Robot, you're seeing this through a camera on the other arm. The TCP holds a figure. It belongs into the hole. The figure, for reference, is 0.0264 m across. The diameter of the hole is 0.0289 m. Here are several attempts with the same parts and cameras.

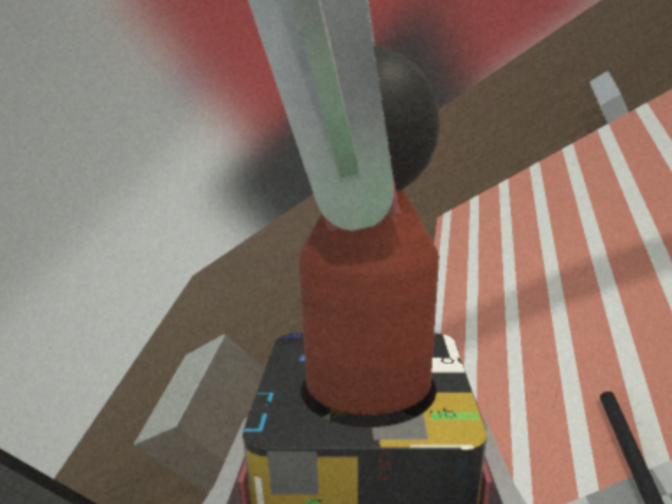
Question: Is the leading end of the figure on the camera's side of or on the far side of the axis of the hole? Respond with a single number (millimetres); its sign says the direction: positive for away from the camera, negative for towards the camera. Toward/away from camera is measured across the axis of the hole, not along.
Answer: 0.0
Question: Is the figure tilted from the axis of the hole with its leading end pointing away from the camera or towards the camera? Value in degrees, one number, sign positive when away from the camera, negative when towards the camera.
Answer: 0.0
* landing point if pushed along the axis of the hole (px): (368, 387)
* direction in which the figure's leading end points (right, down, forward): [0.00, 0.90, 0.43]
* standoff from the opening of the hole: 1.6 mm

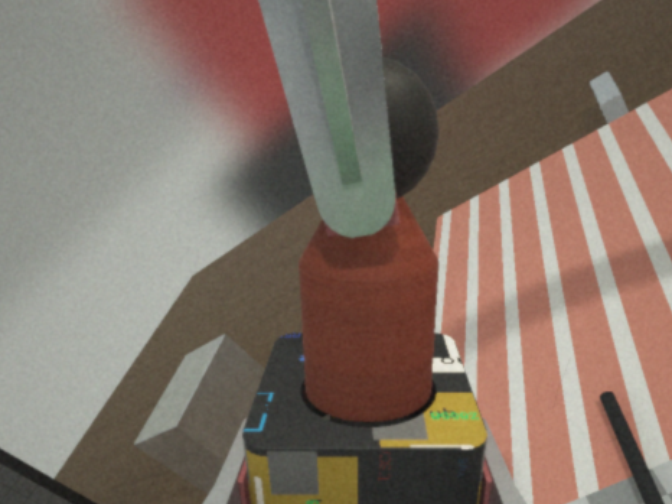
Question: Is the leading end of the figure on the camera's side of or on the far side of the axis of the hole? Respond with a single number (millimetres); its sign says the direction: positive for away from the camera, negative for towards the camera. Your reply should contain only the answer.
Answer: -1.0
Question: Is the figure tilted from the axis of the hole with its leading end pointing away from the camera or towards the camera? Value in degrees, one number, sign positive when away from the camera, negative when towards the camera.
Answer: -1.1
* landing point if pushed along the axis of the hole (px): (368, 389)
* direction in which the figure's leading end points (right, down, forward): [0.00, 0.91, 0.42]
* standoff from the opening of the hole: 0.4 mm

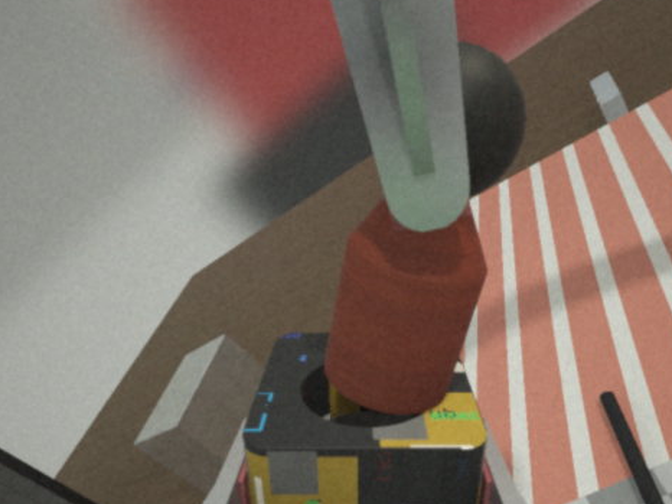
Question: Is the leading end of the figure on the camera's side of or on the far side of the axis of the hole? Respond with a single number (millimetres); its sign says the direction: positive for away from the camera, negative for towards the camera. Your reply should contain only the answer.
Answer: 0.0
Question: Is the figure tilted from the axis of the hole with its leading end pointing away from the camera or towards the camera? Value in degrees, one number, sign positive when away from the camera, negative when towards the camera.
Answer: 4.4
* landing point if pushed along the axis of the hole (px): (385, 387)
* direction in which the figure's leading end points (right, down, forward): [-0.19, 0.85, 0.50]
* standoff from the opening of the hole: 3.0 mm

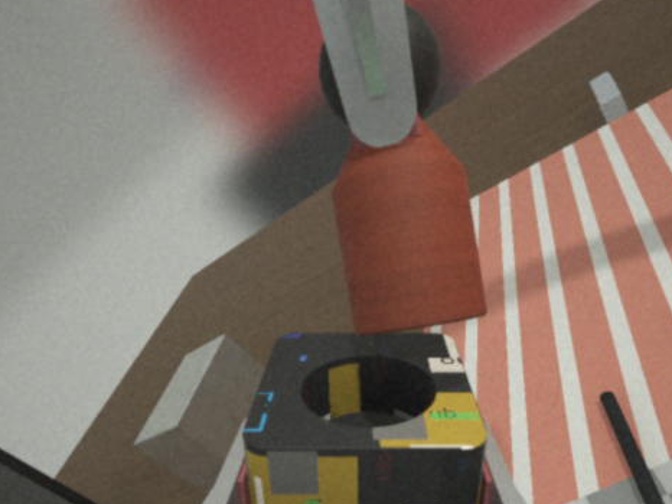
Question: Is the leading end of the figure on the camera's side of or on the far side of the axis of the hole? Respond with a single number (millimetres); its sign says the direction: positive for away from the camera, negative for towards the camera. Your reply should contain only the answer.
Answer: -0.6
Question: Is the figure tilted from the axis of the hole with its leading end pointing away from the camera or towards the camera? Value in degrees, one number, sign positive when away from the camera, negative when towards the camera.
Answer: -22.3
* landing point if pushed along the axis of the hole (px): (416, 390)
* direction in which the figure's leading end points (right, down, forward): [0.16, 0.99, 0.05]
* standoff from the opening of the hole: 15.1 mm

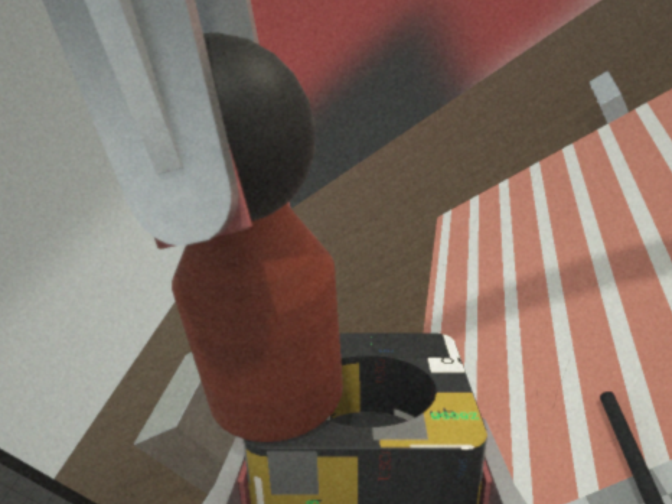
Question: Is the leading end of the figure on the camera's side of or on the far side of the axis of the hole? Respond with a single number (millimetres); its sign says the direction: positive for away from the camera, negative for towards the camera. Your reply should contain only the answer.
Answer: -4.9
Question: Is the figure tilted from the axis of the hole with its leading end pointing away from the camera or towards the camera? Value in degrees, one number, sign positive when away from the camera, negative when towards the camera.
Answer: 14.2
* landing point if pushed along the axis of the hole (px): (278, 404)
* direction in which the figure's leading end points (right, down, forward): [0.02, 0.77, 0.64]
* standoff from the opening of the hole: 3.3 mm

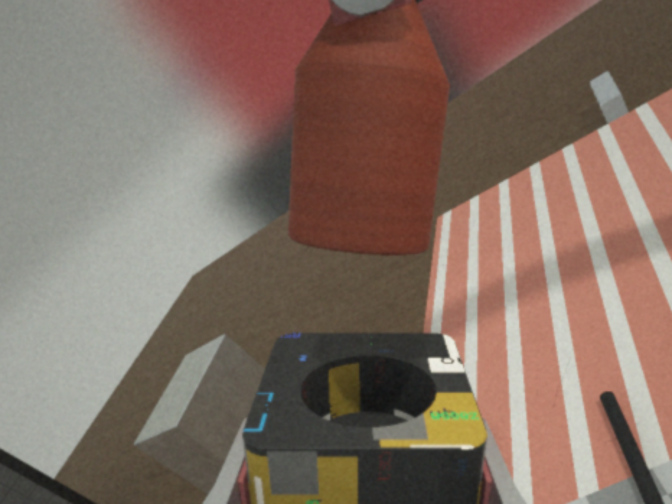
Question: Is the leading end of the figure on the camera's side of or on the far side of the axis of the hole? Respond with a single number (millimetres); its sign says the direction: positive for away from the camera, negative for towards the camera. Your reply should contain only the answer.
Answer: 0.8
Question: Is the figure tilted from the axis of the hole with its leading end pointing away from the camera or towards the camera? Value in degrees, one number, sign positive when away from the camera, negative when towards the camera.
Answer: -7.3
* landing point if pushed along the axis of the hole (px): (359, 385)
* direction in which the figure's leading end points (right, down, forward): [-0.09, 0.95, 0.31]
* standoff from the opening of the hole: 31.2 mm
